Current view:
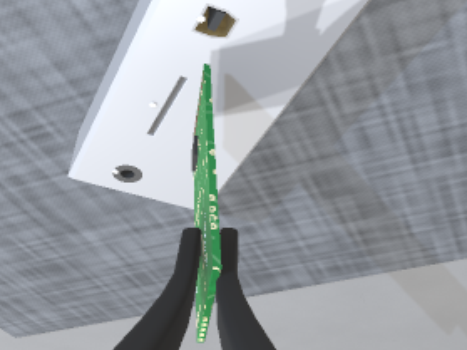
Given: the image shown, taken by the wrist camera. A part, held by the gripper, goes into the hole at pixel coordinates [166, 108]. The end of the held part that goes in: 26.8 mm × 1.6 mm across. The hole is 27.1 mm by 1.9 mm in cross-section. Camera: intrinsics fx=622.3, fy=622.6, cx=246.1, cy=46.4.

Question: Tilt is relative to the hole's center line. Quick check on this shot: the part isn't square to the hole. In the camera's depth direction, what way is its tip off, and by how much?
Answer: Away from the camera, 6°
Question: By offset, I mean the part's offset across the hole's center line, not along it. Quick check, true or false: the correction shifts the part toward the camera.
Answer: False
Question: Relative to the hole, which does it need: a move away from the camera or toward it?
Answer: away
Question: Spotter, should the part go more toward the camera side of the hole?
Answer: No
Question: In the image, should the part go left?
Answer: Yes
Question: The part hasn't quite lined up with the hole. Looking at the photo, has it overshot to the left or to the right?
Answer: It has overshot to the right.
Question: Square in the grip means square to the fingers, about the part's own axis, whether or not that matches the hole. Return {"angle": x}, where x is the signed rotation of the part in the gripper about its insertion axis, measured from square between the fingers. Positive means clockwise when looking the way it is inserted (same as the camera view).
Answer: {"angle": 9}
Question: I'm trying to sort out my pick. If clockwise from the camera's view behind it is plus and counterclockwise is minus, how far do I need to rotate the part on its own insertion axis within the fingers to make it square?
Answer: -9°
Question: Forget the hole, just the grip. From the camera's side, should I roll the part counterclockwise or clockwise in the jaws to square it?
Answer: counterclockwise
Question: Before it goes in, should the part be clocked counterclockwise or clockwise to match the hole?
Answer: clockwise
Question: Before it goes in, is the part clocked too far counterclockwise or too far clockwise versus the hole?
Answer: counterclockwise
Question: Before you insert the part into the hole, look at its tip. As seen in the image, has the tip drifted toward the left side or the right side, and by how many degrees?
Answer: The left side, 4 degrees
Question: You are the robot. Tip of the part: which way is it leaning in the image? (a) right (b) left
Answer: b
